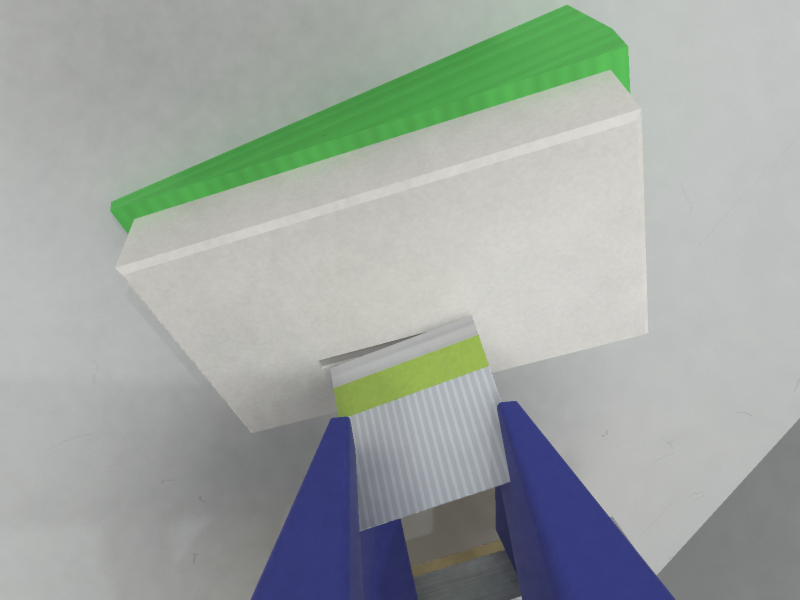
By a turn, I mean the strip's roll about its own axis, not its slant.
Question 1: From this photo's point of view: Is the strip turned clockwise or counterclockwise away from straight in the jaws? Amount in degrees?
18° counterclockwise
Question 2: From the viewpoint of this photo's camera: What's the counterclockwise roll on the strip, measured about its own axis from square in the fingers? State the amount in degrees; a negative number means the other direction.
18
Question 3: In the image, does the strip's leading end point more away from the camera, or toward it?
Away
